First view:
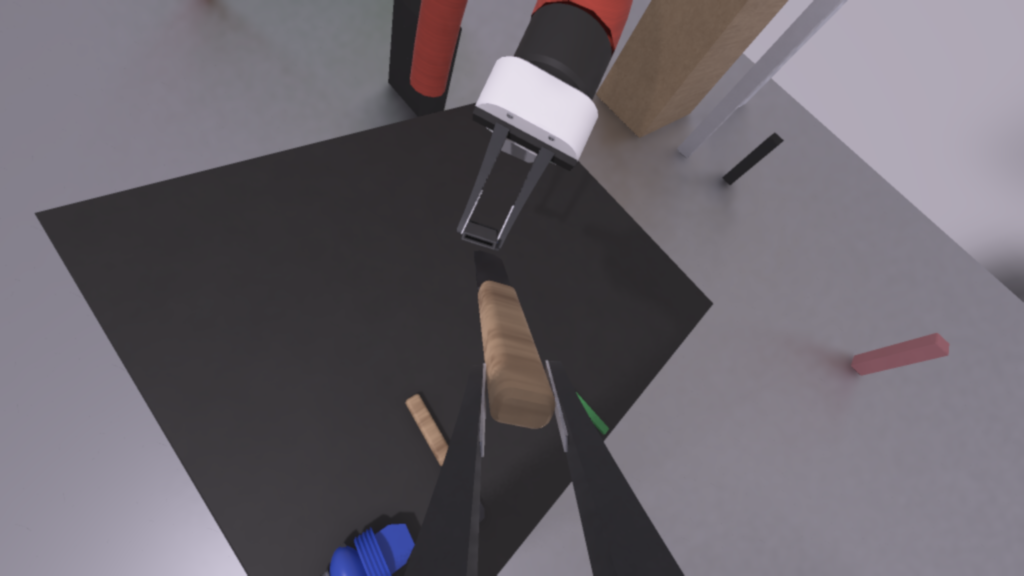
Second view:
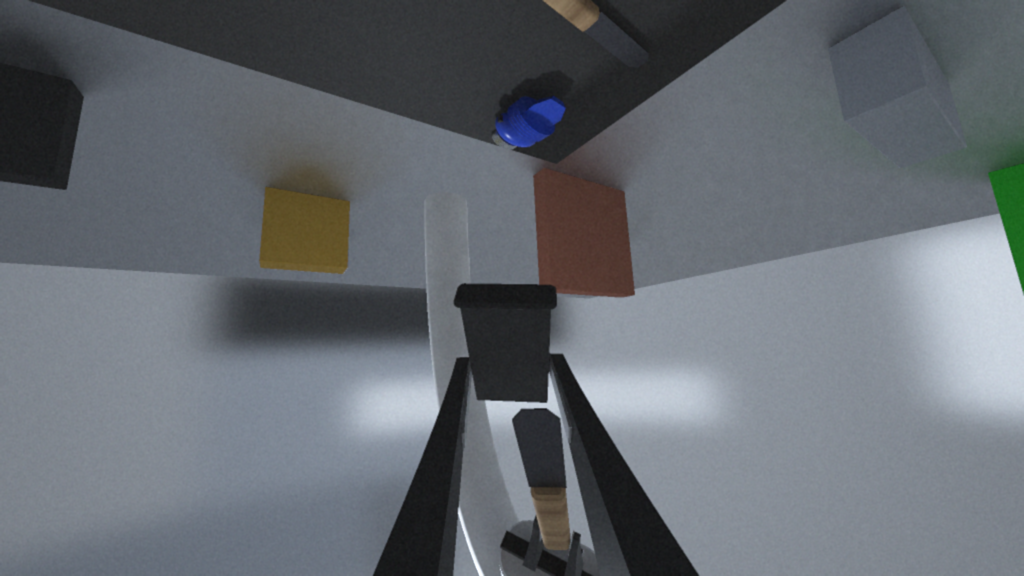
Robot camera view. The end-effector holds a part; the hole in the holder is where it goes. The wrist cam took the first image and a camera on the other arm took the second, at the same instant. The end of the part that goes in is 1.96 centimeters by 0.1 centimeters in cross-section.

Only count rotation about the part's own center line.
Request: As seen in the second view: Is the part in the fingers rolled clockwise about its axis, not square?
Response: no
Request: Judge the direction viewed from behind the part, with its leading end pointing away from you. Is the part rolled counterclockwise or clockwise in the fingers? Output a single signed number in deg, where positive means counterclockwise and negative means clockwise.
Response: -21
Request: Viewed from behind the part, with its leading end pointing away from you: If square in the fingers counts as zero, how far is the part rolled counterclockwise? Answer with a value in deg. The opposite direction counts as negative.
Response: -21
